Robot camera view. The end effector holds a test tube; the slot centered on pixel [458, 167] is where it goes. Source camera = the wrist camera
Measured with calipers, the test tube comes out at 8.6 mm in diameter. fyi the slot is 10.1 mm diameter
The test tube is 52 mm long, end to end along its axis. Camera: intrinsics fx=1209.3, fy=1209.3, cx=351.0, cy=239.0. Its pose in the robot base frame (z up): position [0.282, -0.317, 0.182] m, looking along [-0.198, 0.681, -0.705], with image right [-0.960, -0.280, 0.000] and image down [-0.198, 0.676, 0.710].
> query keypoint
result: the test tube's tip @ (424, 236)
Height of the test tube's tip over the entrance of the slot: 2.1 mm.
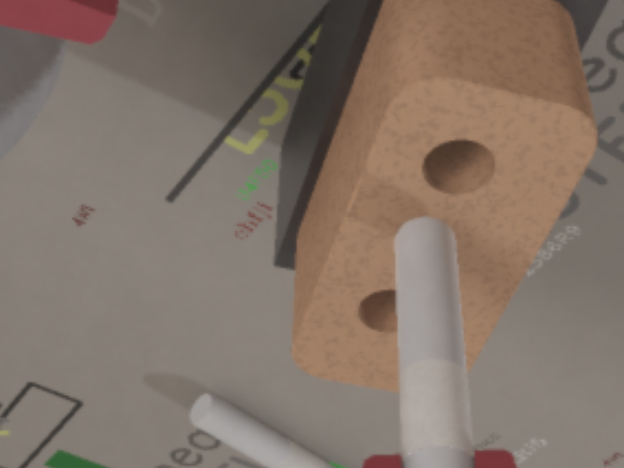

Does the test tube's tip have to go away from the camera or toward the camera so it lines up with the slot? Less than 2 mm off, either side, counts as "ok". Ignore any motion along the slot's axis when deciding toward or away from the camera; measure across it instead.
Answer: toward

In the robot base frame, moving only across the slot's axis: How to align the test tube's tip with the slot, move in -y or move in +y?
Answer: -y

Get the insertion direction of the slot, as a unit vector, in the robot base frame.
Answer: [0.00, 0.00, -1.00]

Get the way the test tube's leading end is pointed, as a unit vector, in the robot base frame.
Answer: [0.00, 0.00, -1.00]

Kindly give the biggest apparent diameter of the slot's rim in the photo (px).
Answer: 74 px

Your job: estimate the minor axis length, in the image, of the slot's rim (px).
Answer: 54 px

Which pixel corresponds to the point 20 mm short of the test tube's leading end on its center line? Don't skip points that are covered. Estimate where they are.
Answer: (431, 344)

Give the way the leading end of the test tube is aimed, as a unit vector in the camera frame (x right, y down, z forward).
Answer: [0.00, -0.71, 0.70]

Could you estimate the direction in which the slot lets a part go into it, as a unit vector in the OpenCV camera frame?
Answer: [0.00, -0.71, 0.70]
